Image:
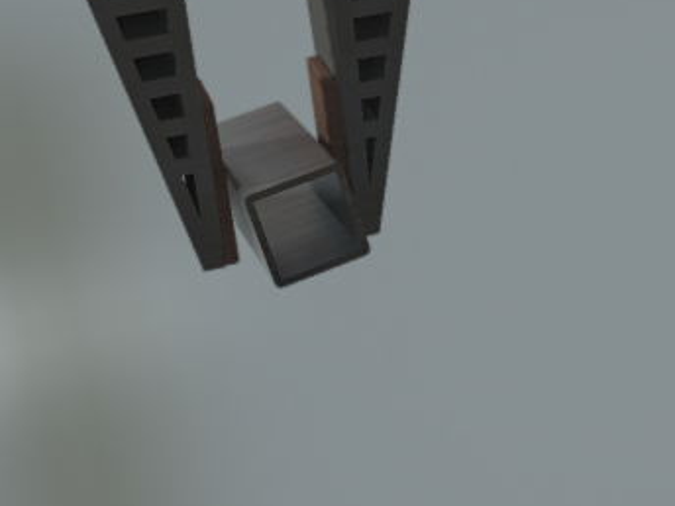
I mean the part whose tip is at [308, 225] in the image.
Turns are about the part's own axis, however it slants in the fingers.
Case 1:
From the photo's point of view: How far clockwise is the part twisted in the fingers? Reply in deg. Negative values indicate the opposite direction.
-9
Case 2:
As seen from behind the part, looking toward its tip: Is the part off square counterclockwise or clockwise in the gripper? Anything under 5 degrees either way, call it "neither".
Clockwise
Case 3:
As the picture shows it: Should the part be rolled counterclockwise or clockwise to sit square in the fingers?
Clockwise
